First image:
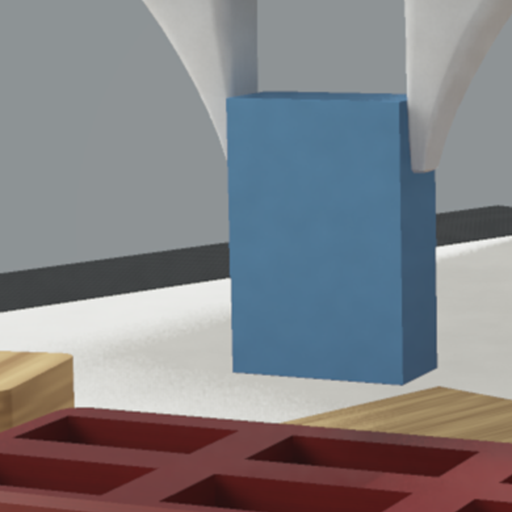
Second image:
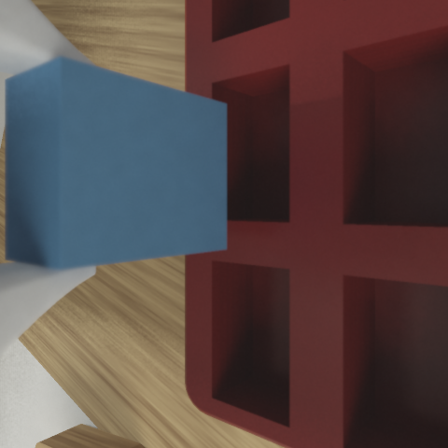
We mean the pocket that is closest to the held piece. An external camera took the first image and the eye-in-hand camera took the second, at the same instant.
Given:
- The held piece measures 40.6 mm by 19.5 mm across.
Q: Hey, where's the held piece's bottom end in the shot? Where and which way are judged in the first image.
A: (335, 370)
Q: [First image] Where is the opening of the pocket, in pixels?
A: (362, 455)
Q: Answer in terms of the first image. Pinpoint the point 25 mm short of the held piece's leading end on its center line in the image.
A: (333, 258)
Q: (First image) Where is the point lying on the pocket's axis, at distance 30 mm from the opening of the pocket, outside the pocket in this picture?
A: (360, 318)
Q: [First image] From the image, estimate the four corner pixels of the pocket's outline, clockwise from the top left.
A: (243, 459), (292, 435), (480, 451), (438, 477)
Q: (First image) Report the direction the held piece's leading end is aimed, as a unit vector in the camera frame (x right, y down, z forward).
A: [0.01, 0.99, 0.14]
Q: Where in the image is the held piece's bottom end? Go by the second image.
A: (195, 178)
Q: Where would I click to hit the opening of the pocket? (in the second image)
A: (248, 147)
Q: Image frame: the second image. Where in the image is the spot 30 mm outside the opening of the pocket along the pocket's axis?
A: (192, 138)
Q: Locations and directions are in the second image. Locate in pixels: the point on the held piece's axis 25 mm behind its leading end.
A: (141, 174)
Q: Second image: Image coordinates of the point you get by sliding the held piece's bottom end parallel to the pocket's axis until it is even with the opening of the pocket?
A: (225, 180)
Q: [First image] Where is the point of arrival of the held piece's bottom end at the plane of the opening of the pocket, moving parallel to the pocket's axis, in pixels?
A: (336, 444)
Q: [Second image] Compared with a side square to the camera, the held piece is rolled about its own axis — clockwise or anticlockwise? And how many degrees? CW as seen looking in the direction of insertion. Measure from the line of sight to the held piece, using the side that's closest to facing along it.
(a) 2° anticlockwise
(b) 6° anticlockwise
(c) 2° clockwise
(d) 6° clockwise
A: b
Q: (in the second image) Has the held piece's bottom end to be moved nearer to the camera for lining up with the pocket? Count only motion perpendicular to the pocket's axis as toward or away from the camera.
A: yes
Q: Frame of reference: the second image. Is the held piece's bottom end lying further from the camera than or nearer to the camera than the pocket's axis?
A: further
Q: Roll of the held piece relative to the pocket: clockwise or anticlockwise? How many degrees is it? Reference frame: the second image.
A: 0°
